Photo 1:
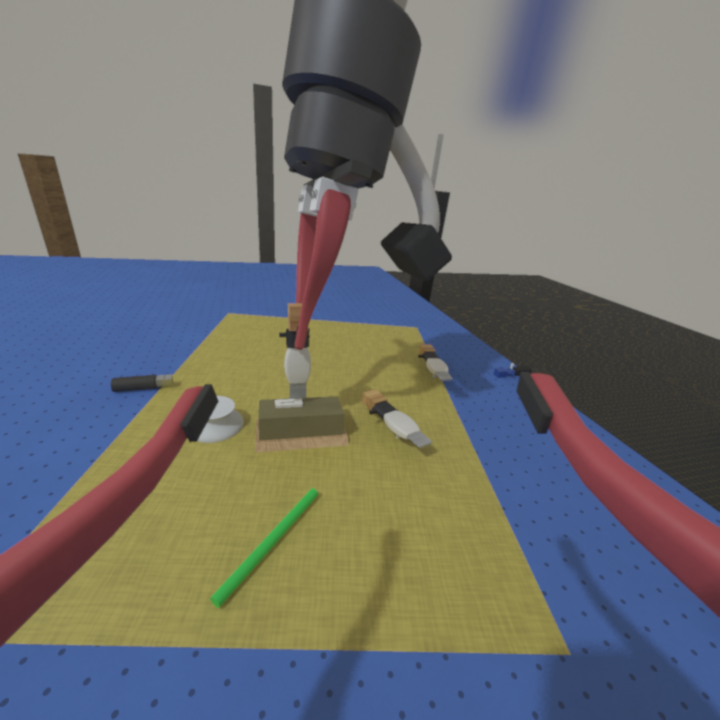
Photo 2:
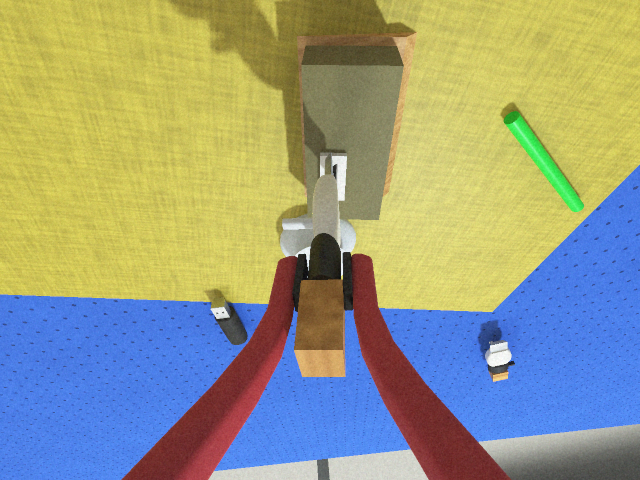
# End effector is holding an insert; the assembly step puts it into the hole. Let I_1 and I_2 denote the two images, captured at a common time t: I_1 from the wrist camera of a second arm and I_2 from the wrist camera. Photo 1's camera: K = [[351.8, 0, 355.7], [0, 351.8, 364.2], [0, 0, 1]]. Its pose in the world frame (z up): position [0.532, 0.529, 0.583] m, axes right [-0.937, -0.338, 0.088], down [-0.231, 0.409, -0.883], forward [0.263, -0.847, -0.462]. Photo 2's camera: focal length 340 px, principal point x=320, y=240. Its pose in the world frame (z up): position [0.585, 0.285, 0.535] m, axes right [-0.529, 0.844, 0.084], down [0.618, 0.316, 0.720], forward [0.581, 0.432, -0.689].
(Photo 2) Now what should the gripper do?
Twist the insert 4.8° clockwise, as seen from its back end. Shift the insert 1.3 mm right and 6.7 mm away from the camera. Then push it straight in.
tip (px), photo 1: x=297, y=397
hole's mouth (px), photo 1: x=288, y=402
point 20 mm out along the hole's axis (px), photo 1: x=288, y=377
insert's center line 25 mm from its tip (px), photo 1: x=297, y=366
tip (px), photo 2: x=329, y=167
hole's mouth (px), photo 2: x=332, y=179
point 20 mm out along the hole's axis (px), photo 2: x=331, y=216
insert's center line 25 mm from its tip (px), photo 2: x=327, y=216
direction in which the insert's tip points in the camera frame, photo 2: [0.04, -0.72, 0.69]
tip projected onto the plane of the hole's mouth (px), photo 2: x=329, y=163
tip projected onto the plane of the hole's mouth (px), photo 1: x=297, y=400
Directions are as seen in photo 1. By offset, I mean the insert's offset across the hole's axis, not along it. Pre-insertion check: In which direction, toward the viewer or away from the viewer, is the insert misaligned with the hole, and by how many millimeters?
Away from the viewer, 1.7 mm
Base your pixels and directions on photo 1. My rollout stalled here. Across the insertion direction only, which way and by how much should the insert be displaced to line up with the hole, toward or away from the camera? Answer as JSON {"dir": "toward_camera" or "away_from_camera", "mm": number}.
{"dir": "toward_camera", "mm": 1.7}
